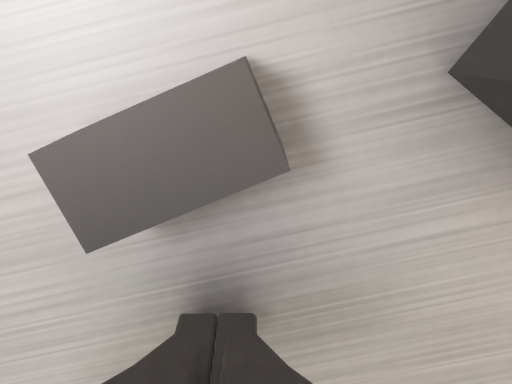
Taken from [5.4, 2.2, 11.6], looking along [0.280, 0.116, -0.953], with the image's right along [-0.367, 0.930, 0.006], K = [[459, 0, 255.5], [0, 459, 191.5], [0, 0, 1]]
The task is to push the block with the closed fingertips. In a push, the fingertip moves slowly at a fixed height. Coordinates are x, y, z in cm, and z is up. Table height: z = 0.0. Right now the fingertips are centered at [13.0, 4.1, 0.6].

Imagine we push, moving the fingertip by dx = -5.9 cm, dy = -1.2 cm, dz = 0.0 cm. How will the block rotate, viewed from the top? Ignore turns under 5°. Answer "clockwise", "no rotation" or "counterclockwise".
counterclockwise

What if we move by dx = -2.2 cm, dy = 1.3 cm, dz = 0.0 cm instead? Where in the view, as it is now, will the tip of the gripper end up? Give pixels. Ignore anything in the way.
[291, 286]
